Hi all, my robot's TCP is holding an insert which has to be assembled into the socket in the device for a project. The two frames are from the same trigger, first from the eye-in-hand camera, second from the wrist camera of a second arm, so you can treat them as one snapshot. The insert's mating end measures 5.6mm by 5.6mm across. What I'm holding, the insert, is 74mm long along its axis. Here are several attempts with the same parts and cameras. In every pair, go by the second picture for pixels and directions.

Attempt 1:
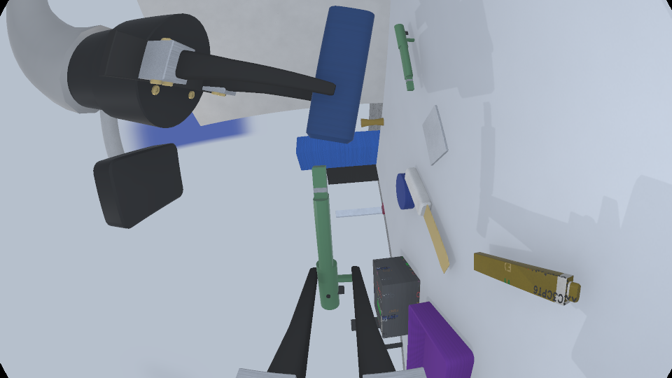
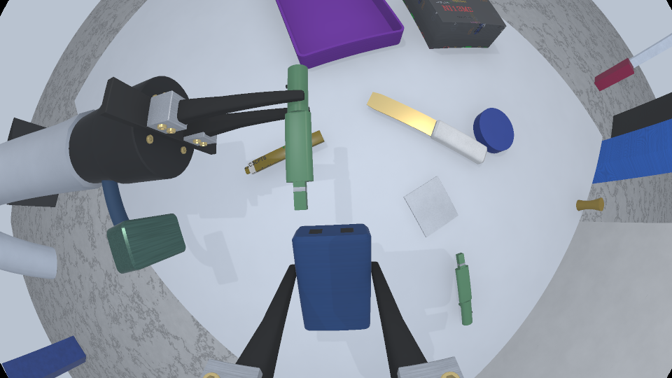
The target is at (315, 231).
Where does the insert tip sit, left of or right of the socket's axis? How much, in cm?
Left, 0.60 cm
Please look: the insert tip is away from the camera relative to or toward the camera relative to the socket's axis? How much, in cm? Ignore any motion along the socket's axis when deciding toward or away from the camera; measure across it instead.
Toward, 0.04 cm
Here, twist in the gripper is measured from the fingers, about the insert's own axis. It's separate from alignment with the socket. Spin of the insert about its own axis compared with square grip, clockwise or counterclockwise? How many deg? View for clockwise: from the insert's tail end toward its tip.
0°
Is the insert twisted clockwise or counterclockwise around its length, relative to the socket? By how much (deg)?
0°
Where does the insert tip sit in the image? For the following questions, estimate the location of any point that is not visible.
(301, 209)

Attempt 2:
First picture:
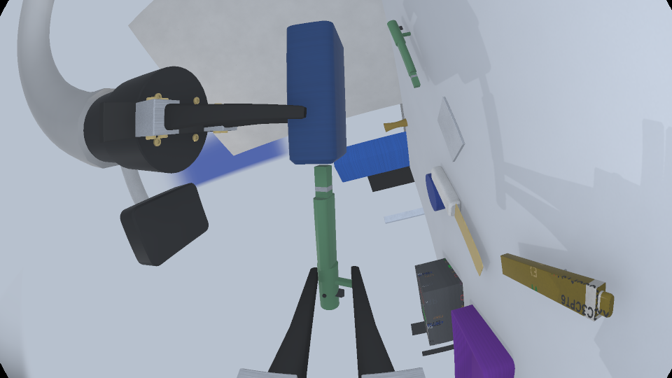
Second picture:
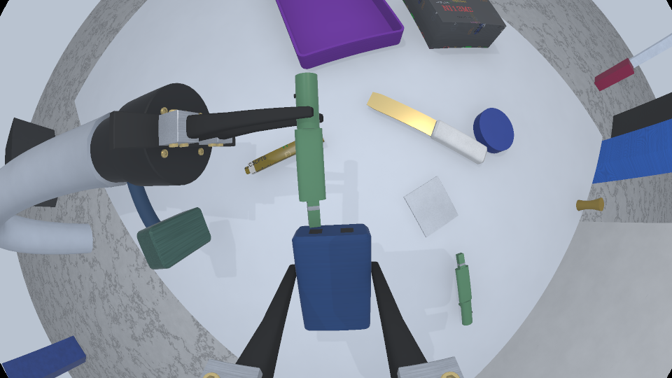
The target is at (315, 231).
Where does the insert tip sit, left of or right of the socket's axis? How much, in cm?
Left, 0.03 cm
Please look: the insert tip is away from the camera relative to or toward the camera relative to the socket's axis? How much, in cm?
Away, 0.36 cm
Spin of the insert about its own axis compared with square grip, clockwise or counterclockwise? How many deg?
Counterclockwise, 22°
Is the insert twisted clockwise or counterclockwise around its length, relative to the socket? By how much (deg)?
Counterclockwise, 13°
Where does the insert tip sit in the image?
(314, 225)
